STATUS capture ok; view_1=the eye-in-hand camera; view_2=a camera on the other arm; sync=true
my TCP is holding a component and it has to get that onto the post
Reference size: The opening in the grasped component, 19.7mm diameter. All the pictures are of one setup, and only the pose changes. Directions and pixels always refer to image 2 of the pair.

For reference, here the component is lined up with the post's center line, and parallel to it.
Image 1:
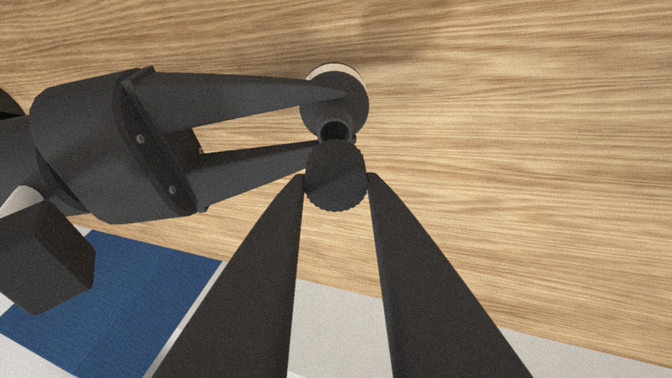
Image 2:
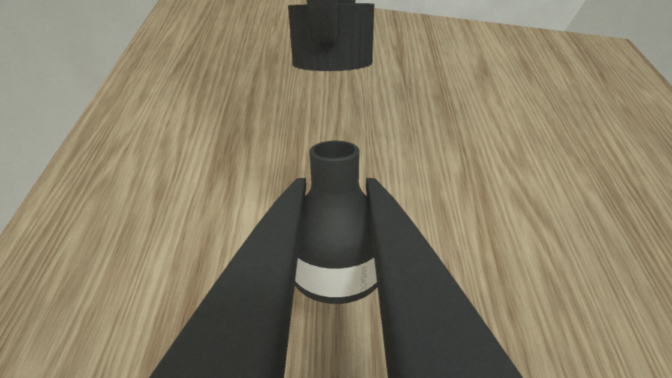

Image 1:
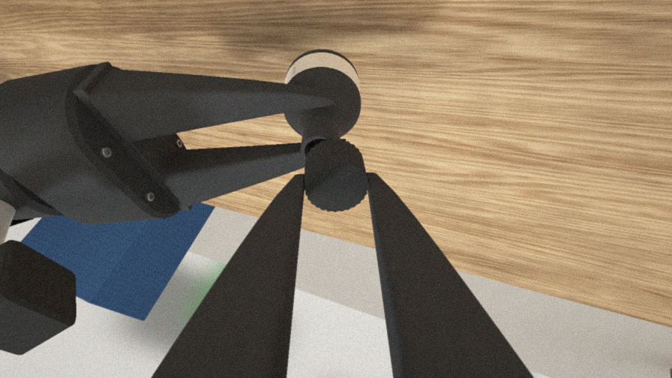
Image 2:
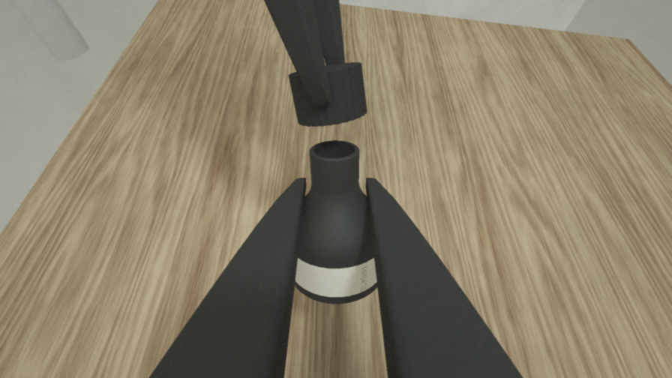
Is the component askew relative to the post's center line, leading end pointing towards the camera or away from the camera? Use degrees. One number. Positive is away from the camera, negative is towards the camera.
-5
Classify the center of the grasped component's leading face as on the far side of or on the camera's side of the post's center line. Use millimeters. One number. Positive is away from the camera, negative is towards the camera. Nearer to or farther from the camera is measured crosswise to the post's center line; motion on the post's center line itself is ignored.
6
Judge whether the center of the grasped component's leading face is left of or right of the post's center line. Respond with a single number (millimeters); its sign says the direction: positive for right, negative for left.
0
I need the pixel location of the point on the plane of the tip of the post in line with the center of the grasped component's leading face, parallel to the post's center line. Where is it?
[332, 142]

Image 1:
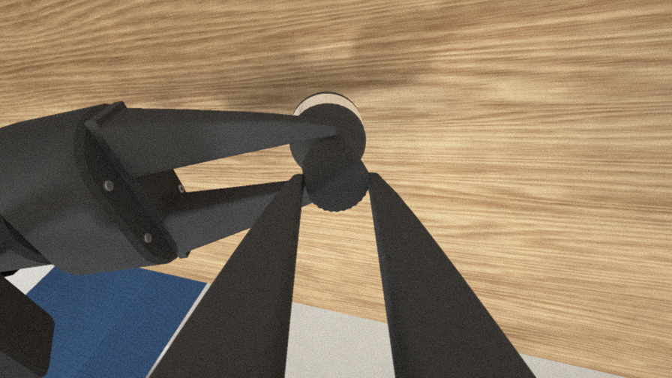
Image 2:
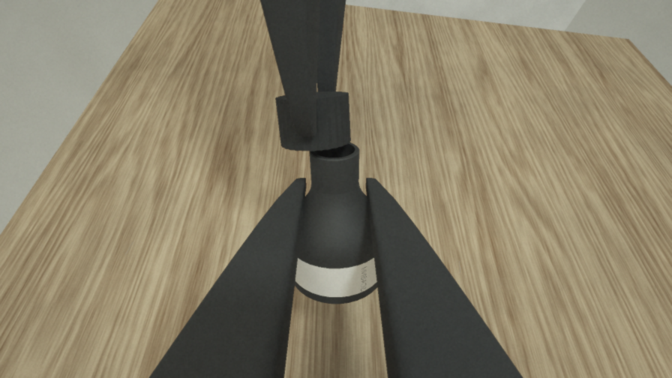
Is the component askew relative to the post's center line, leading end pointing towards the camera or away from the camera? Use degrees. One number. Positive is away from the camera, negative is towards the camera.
-9
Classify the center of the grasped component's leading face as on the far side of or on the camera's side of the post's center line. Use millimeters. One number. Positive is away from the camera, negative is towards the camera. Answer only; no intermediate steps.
2
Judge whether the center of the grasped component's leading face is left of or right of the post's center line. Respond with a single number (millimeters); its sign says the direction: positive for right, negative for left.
-7
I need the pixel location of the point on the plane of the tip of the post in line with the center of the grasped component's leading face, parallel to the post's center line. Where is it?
[316, 147]
